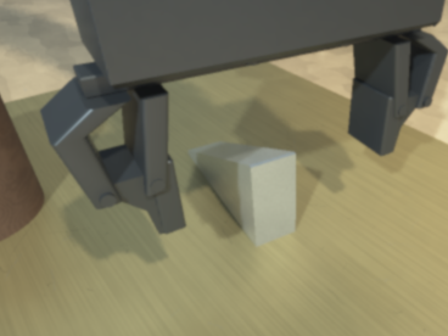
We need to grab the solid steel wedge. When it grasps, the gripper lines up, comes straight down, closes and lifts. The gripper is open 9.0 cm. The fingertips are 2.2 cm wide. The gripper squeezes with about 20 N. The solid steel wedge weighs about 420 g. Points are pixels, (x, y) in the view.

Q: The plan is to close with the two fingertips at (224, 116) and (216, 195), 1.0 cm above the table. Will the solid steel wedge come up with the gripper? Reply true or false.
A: false
